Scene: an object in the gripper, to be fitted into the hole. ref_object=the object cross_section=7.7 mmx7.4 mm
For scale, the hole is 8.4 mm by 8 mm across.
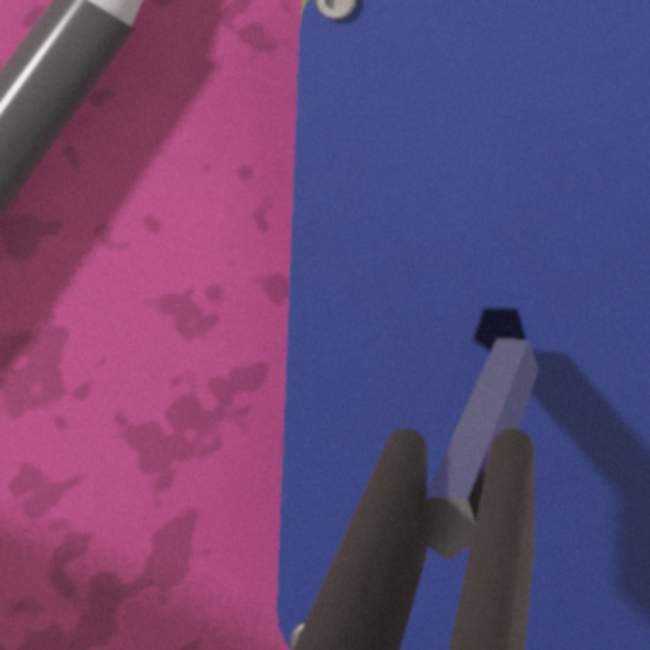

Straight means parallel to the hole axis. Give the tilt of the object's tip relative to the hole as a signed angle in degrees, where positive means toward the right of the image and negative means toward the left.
+13°
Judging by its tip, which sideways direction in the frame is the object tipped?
Right
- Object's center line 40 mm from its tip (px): (452, 512)
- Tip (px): (512, 360)
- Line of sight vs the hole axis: 15 degrees
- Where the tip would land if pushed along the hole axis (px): (511, 347)
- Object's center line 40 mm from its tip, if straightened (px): (526, 464)
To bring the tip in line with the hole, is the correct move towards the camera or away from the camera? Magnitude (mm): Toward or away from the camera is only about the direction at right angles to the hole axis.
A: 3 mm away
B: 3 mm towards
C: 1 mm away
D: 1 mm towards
B
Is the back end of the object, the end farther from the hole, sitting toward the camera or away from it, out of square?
Away from it
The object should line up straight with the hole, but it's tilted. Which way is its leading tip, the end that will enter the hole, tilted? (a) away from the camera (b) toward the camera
b
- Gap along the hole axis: 7 mm
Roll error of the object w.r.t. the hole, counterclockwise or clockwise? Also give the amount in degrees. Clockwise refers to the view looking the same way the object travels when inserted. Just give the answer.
Counterclockwise, 2 degrees
